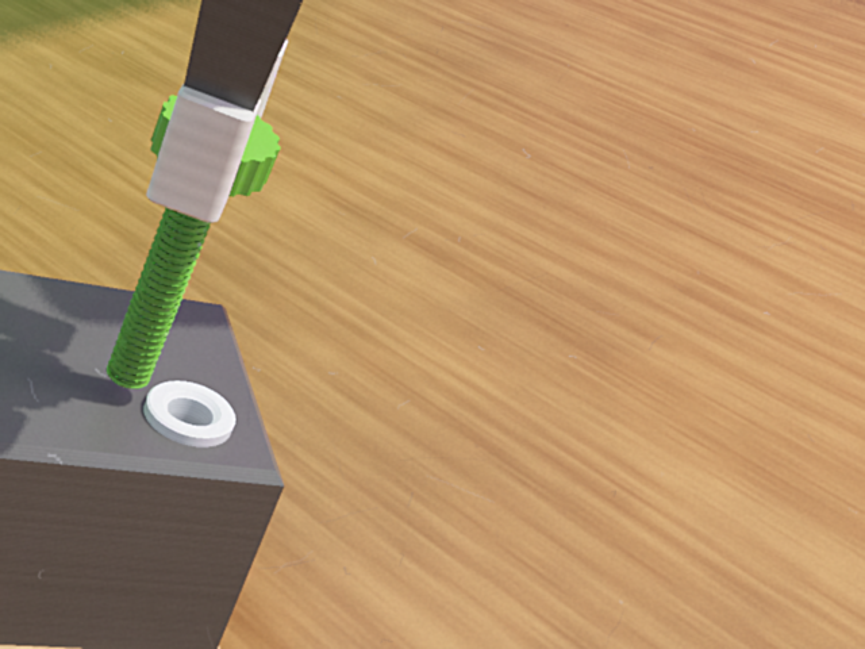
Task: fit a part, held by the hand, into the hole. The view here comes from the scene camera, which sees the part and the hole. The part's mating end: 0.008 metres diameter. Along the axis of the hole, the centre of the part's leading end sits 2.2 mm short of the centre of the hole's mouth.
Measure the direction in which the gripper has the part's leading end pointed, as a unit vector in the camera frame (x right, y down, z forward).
[-0.40, 0.77, 0.51]
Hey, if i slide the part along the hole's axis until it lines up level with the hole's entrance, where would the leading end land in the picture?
(124, 385)
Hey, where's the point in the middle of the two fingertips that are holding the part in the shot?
(204, 162)
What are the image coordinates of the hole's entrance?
(192, 407)
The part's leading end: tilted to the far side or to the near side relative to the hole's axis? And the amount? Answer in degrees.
4° to the far side
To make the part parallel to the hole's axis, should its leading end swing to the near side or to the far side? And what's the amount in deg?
4° to the near side
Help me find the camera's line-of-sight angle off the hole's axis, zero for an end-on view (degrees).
56
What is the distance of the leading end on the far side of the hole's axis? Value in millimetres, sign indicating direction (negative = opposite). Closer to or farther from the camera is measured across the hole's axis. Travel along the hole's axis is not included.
0.1
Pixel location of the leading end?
(127, 375)
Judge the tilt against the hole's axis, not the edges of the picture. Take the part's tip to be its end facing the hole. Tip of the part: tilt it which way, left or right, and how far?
2° to the right
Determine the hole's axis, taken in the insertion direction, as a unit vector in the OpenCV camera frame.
[-0.36, 0.82, 0.45]
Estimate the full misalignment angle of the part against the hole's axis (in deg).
5
